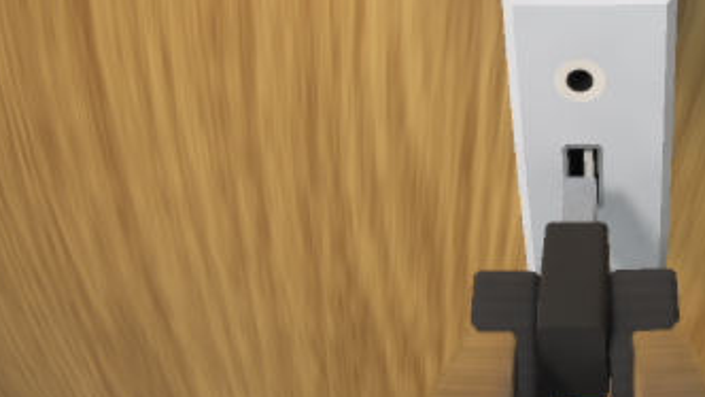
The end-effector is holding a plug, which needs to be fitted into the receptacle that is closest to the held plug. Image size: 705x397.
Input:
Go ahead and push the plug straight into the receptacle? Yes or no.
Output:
Yes. It's lined up and straight, so push it straight in.
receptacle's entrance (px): x=583, y=177
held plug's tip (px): x=582, y=205
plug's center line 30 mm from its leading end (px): x=574, y=361
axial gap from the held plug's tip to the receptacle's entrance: 6.8 mm
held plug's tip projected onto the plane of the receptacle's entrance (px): x=583, y=177
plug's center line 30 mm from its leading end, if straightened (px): x=579, y=362
